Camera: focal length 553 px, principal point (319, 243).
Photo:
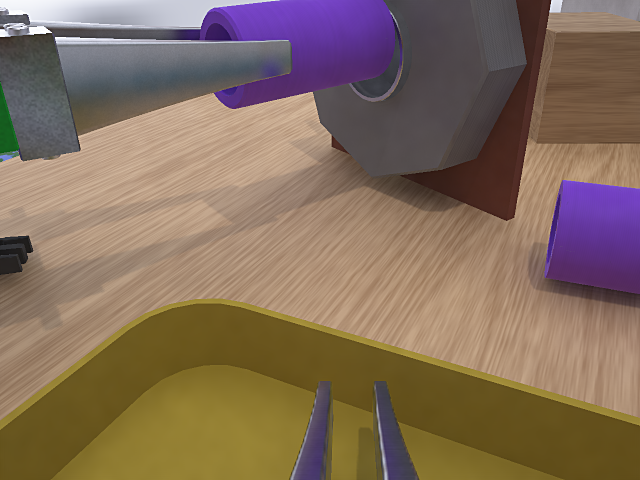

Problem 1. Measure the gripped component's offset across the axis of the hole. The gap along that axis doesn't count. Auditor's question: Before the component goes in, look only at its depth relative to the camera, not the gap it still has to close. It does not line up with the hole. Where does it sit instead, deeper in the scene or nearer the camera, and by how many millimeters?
Nearer the camera, 2 mm
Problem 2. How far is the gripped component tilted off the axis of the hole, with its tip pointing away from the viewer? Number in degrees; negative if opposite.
1
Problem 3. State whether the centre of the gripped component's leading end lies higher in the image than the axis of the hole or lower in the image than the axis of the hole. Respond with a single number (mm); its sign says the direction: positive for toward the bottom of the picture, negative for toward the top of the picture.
-8
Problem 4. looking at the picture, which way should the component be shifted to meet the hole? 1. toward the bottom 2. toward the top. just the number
1
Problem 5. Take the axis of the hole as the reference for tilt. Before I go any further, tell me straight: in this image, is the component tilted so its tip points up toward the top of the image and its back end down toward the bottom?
Yes
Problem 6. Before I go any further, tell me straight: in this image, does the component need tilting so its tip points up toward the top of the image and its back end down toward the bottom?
No
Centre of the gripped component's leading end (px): (366, 35)
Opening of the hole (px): (368, 52)
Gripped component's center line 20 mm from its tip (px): (333, 41)
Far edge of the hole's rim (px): (341, 55)
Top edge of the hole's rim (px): (364, 4)
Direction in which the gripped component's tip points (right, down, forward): [0.80, -0.32, 0.51]
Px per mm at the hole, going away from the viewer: 1.4
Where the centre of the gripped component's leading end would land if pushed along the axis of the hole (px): (370, 35)
